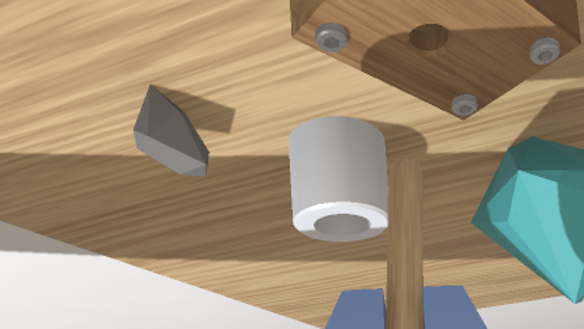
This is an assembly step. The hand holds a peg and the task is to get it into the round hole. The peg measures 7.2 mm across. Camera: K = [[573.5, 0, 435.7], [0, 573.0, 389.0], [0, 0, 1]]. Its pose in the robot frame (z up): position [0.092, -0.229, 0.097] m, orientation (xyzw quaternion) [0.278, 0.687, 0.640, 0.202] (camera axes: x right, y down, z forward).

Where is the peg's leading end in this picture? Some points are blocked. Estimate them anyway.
x=405, y=161
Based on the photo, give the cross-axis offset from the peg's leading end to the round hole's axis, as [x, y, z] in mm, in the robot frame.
[-9.1, -0.4, 0.0]
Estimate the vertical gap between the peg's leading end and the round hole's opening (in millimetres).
21.8 mm
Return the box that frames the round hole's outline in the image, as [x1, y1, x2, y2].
[409, 26, 448, 54]
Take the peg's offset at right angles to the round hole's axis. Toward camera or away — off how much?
6.1 mm away from the camera.
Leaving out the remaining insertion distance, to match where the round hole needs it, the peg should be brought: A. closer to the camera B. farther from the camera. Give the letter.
A
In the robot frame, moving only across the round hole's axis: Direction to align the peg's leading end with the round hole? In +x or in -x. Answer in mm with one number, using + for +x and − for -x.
-9.1
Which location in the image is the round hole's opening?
x=429, y=41
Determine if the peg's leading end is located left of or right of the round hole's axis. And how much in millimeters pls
Left, 6.8 mm
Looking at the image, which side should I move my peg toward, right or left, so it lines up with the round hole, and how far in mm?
Right, 6.8 mm
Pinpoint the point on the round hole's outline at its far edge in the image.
x=429, y=54
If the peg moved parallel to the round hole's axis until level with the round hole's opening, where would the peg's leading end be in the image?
x=398, y=63
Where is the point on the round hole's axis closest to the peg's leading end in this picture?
x=437, y=143
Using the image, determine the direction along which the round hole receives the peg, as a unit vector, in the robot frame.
[0.00, 0.00, -1.00]
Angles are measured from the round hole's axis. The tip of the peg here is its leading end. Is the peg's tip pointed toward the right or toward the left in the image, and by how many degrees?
Toward the right, 4°
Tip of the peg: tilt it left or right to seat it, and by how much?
Left by 4°
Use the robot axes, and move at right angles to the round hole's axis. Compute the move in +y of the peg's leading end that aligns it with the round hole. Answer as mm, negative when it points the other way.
-0.4
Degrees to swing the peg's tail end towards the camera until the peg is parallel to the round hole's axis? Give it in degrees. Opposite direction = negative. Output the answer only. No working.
-11
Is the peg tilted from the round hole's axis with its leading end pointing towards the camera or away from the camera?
Away
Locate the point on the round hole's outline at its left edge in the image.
x=409, y=42
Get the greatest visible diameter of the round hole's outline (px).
39 px
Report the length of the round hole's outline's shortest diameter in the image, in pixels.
27 px
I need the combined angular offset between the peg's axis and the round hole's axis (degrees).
11°
